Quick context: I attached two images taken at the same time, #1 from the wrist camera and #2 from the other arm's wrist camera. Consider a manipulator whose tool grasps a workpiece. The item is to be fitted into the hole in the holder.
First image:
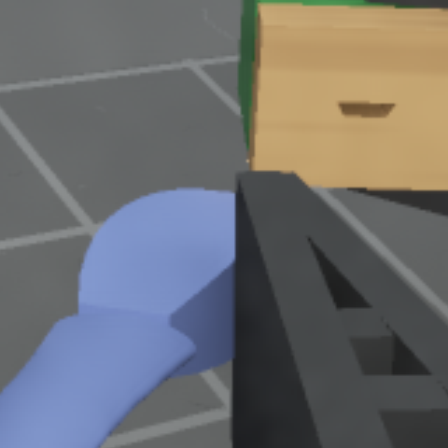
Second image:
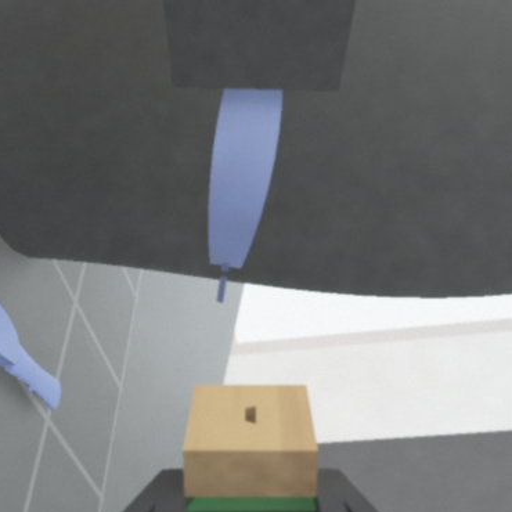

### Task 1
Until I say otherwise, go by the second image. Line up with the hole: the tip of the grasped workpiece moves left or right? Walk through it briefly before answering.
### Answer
Tip at (219, 302), hole at (250, 414)
Gap along the axis ≈ 10.4 mm
Pushed straight in, it lands at (220, 382)
Its miss has a component of 29.1 px left
Scale that way ≈ 8.34 px/mm
Offset = 29.1 / 8.34 = 3.5 mm
Final answer: right
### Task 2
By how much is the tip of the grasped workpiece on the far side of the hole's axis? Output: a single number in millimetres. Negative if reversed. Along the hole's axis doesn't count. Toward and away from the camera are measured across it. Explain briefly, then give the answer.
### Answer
The second image: tip at (219, 302), hole at (250, 414)
The first image: tip at (253, 202), hole at (365, 109)
Let g be the gap along the axis, d the offset away from the second image's camera, and s the offset to the right in the second image
s ≈ -3.5 mm
In the second image it looks 13.5 mm out along the axis: 0.91 g + 0.42 d + 0.01 s = 13.5
In the first image it looks -10.3 mm across the axis (right is positive): -0.93 d + 0.37 s = -10.3
Solving: g = 10.4 mm, d = 9.7 mm
Final answer: 9.7
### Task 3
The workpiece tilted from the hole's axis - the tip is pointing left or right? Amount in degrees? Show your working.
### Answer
Tip at (219, 302)
20 mm back along its center line: (246, 131)
If it were straight, that would be at (216, 124)
The difference has a component of 30.0 px right
At about 8.86 px/mm, that's 30.0 / 8.86 = 3.4 mm
Its rear end leans asin(3.4 / 20) = 10° that way, so its tip points left
Final answer: 10° left
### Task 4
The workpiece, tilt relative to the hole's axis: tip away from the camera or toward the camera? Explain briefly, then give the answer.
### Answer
If it were straight, the workpiece would be seen about 74° from end-on
It's seen about 91° from end-on
Its rear end leans 91 - 74 = 17° away from the camera, so its tip points toward the camera
Final answer: toward
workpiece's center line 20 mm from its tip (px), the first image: (178, 281)
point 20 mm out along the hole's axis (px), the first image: (405, 218)
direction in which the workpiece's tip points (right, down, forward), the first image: [0.32, -0.18, 0.93]
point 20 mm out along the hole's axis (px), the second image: (250, 238)
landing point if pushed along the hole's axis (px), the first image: (244, 148)
